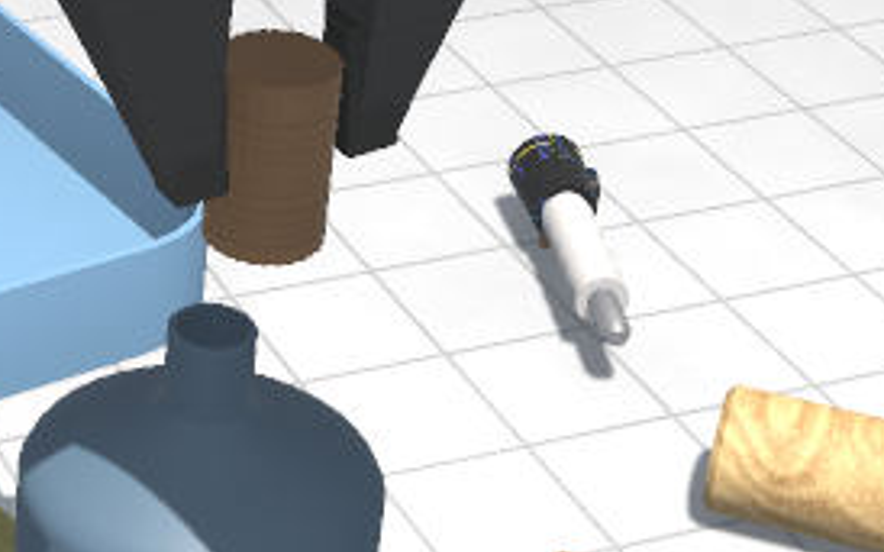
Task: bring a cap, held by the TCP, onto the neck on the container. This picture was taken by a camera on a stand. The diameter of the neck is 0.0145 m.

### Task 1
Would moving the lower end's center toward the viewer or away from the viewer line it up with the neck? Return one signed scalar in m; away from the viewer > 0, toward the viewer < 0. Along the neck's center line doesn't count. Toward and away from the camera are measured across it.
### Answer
+0.0013
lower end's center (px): [262, 232]
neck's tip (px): [212, 326]
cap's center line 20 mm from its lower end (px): [272, 121]
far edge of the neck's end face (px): [215, 302]
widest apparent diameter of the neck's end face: 91 px
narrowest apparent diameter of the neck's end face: 50 px
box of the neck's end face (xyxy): [167, 302, 257, 352]
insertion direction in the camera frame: [-0.01, 0.86, 0.51]
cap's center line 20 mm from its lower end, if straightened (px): [272, 121]
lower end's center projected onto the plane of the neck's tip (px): [253, 335]
